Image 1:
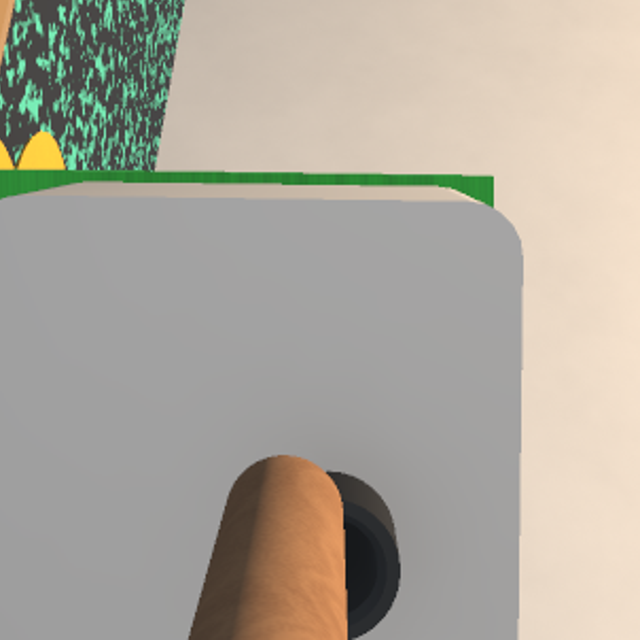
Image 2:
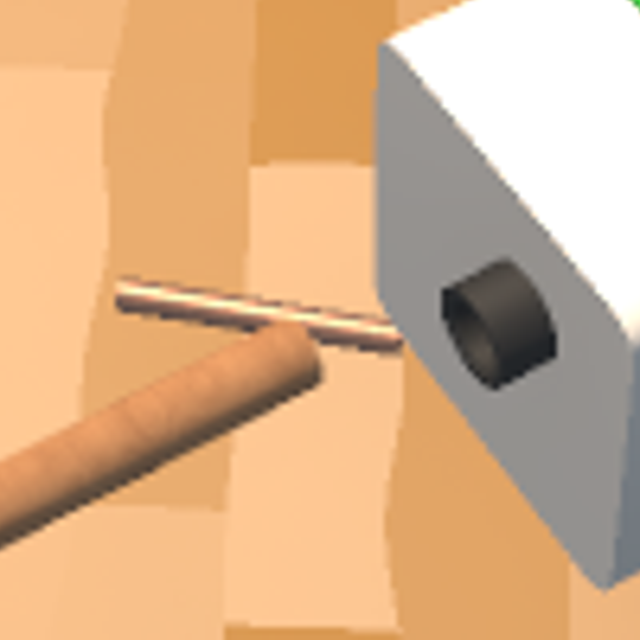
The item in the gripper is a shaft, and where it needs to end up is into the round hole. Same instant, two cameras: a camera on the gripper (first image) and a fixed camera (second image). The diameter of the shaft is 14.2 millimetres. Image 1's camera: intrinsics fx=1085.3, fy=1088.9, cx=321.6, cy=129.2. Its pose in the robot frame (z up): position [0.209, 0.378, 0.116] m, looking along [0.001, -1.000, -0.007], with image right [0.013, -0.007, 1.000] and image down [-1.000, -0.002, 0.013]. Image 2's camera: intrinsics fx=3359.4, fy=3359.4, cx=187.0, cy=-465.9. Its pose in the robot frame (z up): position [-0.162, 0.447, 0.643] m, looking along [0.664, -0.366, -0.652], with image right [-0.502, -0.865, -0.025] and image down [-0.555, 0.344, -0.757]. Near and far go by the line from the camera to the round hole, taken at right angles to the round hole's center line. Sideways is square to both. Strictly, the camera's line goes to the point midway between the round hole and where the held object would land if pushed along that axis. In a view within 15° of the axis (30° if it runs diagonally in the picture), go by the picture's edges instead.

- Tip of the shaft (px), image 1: [284, 514]
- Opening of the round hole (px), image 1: [328, 571]
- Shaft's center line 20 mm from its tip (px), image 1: [275, 583]
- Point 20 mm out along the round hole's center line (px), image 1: [327, 635]
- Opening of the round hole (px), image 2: [471, 338]
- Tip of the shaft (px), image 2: [304, 350]
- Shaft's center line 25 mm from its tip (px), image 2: [190, 408]
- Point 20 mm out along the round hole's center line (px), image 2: [381, 384]
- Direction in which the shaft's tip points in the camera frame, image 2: [0.86, -0.34, 0.37]
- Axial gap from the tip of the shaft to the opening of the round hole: 26.1 mm
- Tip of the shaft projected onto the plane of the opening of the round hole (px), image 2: [420, 291]
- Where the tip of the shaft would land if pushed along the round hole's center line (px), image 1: [291, 450]
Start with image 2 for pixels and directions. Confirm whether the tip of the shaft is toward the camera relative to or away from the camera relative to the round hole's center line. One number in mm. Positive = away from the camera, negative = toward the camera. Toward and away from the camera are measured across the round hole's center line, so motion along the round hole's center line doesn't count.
13.5
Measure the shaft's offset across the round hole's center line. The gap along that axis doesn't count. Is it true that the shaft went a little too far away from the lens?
Yes
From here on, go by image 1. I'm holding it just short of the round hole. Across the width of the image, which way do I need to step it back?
To the right.
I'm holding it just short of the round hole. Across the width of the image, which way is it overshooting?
To the left.
